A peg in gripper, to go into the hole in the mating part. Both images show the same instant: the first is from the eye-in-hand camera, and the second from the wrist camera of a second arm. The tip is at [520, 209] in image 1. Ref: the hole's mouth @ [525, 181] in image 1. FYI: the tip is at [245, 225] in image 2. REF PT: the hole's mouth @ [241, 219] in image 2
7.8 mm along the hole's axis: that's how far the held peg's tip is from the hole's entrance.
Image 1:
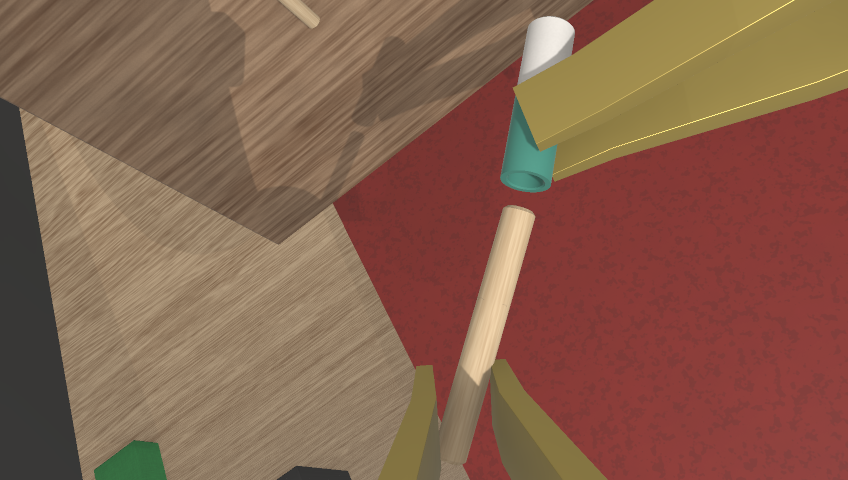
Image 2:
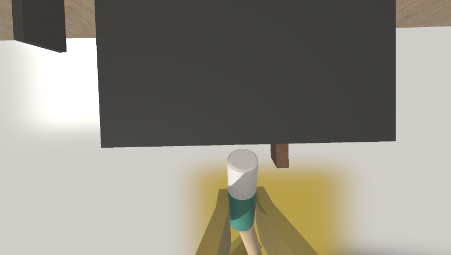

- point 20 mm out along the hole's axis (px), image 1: [514, 245]
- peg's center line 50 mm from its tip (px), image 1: [472, 374]
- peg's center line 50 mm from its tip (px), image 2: [253, 250]
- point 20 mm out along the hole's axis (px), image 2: [241, 237]
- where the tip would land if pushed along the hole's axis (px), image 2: [245, 218]
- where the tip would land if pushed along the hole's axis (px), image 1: [524, 185]
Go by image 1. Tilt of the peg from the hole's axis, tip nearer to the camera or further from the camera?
nearer
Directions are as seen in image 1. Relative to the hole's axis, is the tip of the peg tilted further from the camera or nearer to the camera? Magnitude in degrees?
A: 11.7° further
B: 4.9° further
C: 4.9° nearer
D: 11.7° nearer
D
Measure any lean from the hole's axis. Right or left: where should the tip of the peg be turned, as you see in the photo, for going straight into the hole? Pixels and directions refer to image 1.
left
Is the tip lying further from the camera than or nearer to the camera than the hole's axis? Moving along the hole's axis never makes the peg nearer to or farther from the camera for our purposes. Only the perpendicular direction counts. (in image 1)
further
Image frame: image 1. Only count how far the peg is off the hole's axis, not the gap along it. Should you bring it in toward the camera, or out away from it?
In toward the camera
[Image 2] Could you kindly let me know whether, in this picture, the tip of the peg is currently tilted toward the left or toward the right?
The tip is tilted toward the left.
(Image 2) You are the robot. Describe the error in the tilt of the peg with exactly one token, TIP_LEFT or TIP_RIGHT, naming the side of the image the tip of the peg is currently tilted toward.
TIP_LEFT
